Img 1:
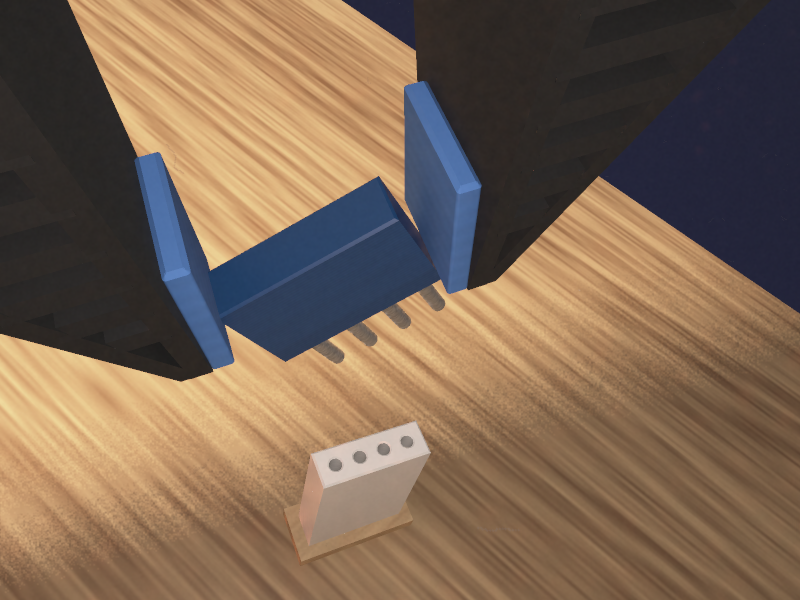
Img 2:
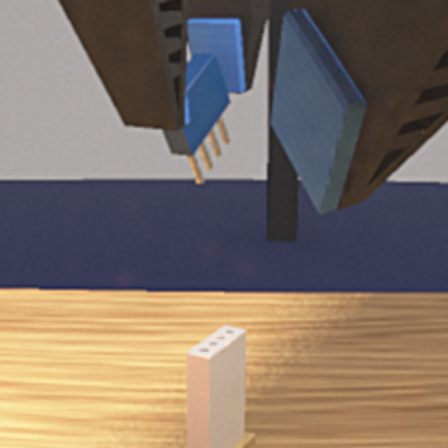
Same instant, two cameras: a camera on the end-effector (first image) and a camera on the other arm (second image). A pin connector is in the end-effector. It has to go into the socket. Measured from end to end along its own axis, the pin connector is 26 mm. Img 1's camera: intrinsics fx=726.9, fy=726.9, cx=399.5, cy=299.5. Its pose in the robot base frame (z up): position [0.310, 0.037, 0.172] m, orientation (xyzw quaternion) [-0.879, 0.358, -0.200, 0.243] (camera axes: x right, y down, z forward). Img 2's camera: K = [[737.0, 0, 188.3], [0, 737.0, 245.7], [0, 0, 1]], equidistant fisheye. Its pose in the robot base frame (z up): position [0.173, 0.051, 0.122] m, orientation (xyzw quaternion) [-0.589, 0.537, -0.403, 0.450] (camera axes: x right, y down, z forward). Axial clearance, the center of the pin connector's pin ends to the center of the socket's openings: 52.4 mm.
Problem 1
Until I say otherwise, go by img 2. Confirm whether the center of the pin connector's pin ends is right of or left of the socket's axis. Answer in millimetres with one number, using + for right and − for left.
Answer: -1

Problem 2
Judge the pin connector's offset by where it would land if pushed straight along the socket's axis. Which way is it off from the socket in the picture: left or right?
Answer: Left

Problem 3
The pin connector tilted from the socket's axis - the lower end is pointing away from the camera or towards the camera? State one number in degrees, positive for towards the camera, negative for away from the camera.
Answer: -29

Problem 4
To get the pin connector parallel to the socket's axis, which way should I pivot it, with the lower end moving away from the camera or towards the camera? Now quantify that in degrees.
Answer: Towards, 29 degrees

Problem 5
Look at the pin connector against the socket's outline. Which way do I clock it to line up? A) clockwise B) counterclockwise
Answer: B

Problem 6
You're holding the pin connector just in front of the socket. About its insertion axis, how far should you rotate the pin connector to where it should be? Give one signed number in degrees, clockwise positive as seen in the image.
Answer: -3°

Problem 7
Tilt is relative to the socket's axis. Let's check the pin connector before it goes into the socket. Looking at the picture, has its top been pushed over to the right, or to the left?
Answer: Left

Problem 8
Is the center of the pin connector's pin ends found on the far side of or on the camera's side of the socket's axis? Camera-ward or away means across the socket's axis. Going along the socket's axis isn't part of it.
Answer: Camera's side

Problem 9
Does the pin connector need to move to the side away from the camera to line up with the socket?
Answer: Yes
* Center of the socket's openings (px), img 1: [372, 452]
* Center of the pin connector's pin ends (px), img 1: [387, 330]
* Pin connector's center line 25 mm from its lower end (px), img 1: [299, 249]
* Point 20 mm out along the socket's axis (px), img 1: [389, 406]
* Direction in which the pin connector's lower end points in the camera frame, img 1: [0.35, 0.37, 0.86]
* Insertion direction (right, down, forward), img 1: [-0.18, 0.57, 0.80]
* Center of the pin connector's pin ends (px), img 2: [214, 160]
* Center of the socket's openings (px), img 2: [217, 340]
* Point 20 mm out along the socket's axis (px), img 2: [217, 273]
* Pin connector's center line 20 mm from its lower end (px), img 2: [191, 97]
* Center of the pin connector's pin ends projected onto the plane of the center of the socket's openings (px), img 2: [214, 351]
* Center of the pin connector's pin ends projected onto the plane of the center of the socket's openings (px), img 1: [342, 478]
